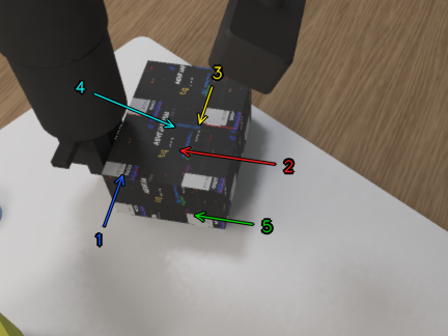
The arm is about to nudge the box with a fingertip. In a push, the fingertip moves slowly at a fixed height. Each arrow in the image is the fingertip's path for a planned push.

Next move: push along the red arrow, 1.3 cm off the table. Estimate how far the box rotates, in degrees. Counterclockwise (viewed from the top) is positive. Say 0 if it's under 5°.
0
